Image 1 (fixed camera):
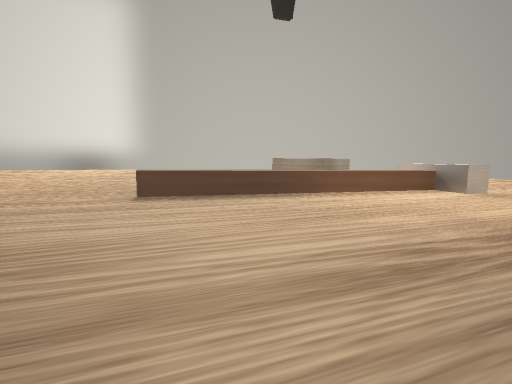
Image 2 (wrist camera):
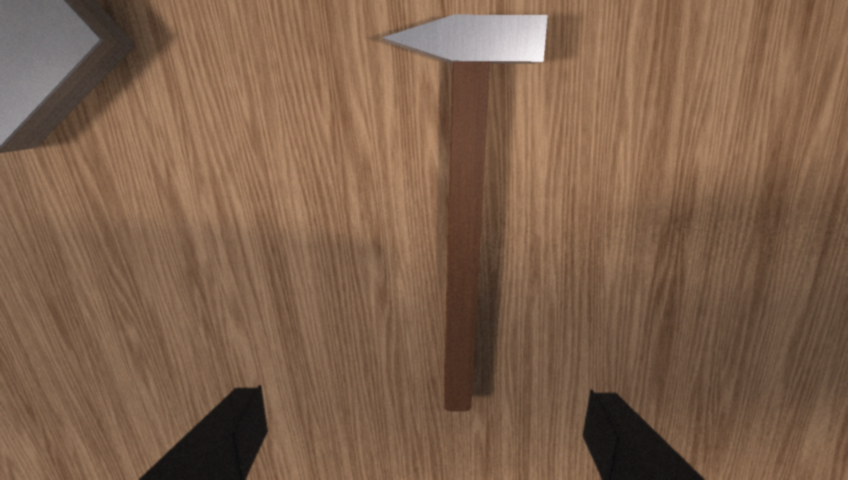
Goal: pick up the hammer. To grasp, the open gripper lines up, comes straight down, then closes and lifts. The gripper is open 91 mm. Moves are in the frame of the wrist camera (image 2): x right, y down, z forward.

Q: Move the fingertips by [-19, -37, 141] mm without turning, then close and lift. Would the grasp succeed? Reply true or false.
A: false

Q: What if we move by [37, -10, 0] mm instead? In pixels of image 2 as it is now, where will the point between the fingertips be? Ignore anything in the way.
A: [554, 375]

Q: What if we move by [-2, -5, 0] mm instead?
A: [419, 394]

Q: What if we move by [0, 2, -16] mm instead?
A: [425, 444]

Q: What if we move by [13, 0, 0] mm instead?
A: [472, 410]

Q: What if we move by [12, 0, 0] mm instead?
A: [467, 410]

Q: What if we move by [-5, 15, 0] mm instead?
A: [408, 465]

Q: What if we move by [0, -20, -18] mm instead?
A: [425, 357]

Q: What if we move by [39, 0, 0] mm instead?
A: [564, 410]
